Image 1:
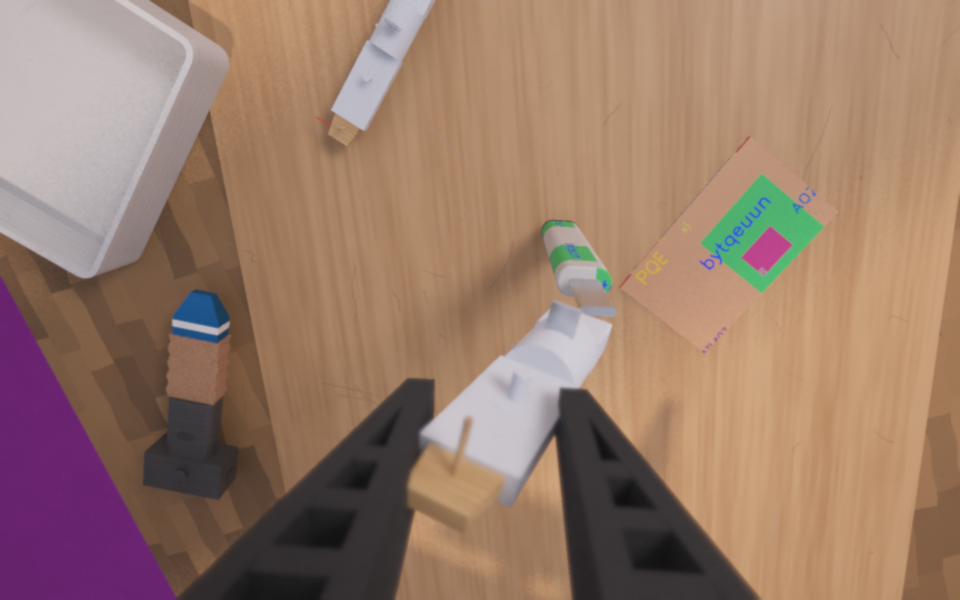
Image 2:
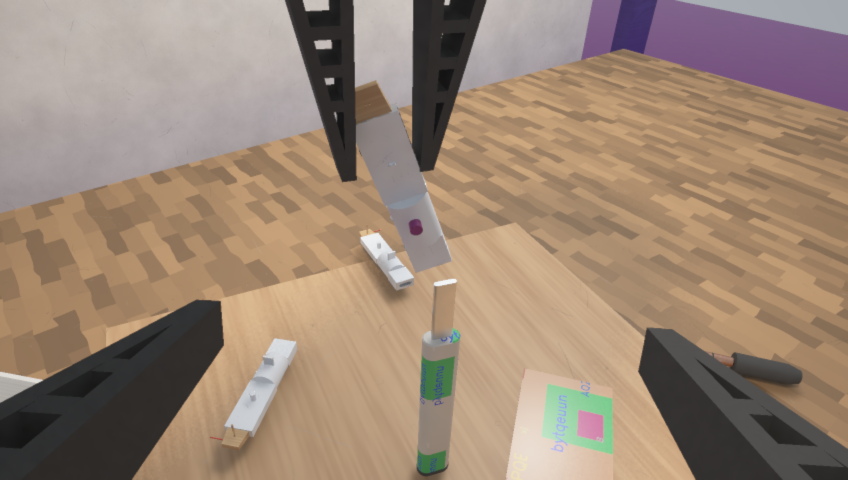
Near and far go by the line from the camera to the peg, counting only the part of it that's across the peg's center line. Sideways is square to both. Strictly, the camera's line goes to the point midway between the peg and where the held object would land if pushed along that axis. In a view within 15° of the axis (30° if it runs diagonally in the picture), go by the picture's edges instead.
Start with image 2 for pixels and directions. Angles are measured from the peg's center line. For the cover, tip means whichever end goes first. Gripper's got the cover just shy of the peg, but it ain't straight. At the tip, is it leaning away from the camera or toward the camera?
Away
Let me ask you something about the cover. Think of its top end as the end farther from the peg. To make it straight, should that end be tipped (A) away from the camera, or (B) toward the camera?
A
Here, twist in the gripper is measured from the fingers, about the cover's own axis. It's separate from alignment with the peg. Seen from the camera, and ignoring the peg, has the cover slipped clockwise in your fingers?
Yes
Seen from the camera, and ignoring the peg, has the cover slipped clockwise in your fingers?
Yes
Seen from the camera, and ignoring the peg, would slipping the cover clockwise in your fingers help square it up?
No
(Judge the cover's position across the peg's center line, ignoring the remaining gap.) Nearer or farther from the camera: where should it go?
farther
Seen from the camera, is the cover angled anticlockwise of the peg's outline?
No
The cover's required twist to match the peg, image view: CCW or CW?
CCW
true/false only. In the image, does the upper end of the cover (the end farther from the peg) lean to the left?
true
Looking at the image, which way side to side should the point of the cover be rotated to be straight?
Left
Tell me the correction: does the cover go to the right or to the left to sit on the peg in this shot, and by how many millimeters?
To the right, 5.5 millimeters
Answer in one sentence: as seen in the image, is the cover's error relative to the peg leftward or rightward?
Its error is leftward.
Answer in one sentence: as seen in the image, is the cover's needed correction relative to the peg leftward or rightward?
Its needed correction is rightward.
